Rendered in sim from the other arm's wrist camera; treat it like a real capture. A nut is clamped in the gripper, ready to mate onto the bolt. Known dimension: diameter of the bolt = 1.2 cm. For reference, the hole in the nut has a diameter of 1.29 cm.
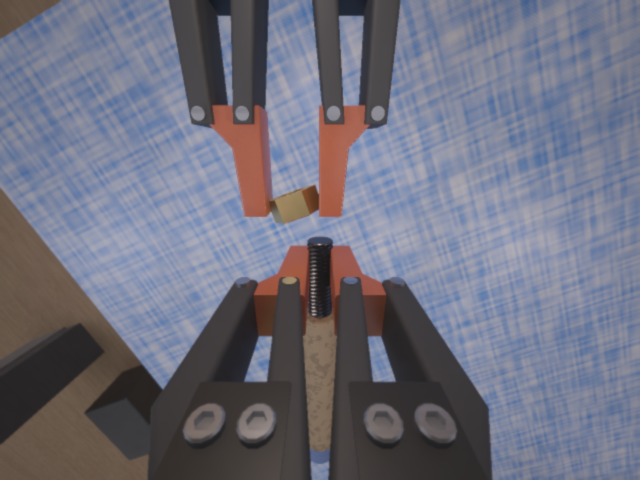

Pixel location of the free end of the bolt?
(320, 240)
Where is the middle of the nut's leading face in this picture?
(299, 215)
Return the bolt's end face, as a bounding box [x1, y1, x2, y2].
[307, 236, 333, 244]
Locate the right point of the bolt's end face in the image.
(333, 239)
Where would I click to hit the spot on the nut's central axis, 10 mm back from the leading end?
(291, 193)
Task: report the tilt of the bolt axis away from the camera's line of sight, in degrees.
72 degrees
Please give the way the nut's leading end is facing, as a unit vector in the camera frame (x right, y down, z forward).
[0.33, 0.91, 0.27]
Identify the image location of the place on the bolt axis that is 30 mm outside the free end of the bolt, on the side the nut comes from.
(320, 170)
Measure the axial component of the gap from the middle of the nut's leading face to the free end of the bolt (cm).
1.1 cm
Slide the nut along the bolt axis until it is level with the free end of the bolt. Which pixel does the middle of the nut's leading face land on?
(299, 238)
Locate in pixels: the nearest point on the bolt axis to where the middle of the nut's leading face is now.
(320, 216)
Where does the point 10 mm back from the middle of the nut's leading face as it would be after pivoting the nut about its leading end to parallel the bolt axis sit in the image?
(298, 192)
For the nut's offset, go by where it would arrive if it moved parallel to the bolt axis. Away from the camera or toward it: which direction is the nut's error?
Away from the camera.
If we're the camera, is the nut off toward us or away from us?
away from us
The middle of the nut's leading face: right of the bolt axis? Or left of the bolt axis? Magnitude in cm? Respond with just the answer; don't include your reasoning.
left, 0.9 cm
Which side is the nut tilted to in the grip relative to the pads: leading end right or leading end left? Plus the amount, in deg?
right, 19 degrees
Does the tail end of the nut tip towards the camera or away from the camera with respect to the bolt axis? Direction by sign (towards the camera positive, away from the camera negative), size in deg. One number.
-3
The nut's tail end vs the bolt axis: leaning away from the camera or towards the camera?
away
